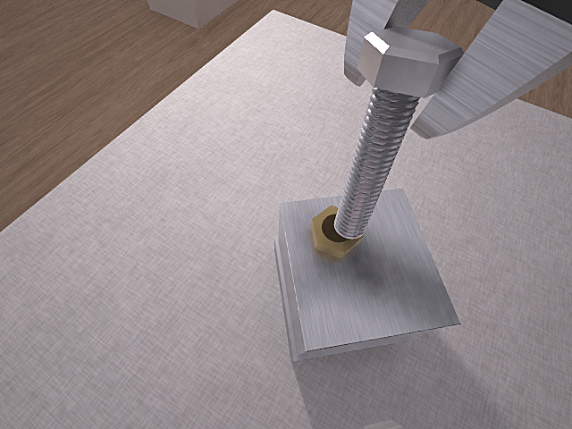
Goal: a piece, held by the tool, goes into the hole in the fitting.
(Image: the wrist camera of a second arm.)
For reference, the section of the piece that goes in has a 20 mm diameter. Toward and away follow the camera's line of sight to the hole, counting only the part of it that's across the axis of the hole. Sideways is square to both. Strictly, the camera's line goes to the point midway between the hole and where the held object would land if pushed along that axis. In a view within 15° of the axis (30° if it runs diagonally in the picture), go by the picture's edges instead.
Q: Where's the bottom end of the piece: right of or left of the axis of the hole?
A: Right

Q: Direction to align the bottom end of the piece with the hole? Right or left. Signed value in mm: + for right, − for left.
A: -6.4

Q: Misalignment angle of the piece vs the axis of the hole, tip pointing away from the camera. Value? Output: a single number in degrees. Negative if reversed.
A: -13.2

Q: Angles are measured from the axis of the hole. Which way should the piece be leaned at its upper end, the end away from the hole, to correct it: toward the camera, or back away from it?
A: Toward the camera

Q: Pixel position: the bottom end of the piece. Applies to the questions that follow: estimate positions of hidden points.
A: [348, 227]

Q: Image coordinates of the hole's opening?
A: [337, 227]

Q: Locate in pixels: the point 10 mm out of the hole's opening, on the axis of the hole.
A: [340, 221]

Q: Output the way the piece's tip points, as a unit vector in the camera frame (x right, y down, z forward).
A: [-0.06, 0.68, 0.73]

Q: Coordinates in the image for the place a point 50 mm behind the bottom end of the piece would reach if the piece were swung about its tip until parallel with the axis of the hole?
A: [373, 181]

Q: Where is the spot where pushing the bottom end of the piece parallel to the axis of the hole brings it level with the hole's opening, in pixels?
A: [346, 232]
